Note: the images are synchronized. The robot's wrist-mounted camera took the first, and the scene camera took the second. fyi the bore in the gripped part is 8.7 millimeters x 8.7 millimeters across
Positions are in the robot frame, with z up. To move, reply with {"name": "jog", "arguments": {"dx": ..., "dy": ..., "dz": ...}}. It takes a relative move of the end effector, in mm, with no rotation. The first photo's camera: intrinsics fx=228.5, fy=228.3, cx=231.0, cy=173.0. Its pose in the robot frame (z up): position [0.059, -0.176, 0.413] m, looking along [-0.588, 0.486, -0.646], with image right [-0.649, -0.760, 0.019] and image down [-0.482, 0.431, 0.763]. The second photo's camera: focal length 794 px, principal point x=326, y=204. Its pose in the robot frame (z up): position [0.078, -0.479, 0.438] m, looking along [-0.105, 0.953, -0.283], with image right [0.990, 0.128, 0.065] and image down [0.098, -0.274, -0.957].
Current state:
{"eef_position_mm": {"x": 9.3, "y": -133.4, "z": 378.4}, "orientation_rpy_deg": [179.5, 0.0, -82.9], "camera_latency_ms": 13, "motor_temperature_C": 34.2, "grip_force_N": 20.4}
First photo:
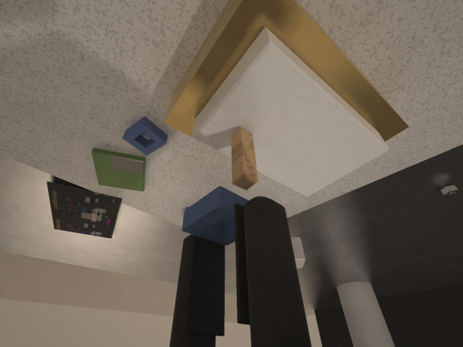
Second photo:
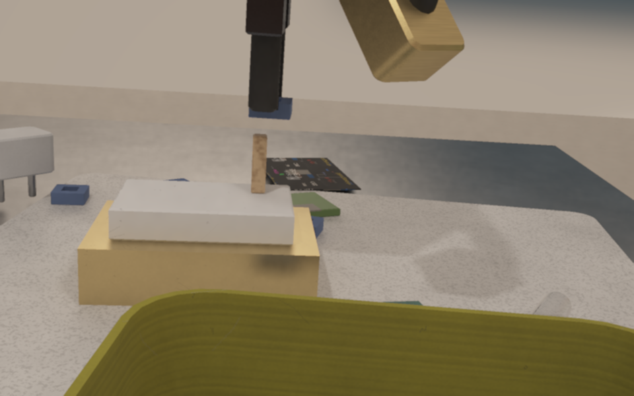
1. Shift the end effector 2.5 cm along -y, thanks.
{"name": "jog", "arguments": {"dx": 0.0, "dy": -25.0, "dz": 0.0}}
